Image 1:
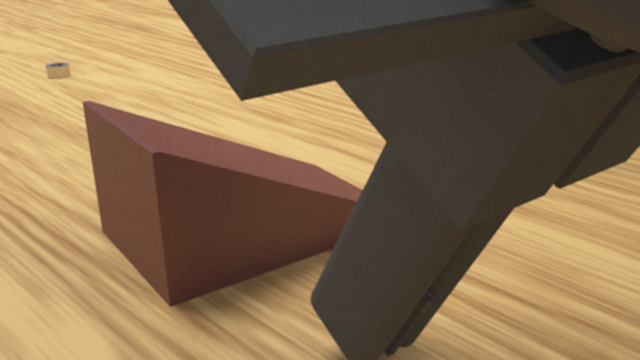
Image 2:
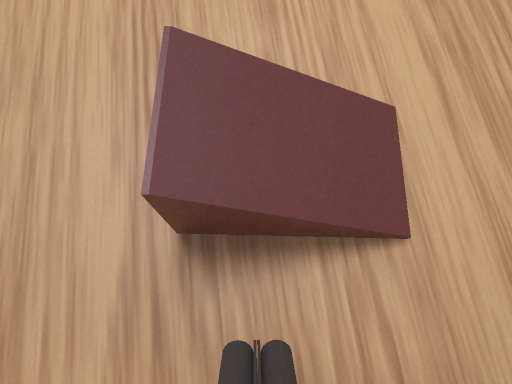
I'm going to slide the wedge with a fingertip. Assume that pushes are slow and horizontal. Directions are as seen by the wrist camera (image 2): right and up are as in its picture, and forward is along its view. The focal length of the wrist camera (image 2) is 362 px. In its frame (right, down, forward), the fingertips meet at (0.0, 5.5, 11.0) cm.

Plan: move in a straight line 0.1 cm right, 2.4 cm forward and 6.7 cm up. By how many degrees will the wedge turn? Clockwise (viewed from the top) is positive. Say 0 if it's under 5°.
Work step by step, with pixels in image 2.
The push goes from (257, 373) to (260, 159).
In image 2, it goes mostly up.
The center of mass is at (260, 150). Projected to the push's height, it's at (260, 157).
The push's line passes through the center of mass.
Pushing up, through the center of mass, slides it with almost no turn.
Answer: 0
